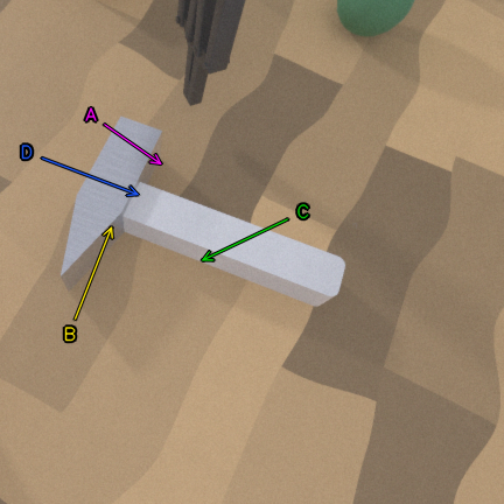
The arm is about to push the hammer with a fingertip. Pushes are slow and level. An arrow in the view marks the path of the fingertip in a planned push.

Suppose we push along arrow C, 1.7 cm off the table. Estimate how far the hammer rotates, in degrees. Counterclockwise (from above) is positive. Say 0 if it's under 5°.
-27

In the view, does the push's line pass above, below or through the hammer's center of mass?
Below it
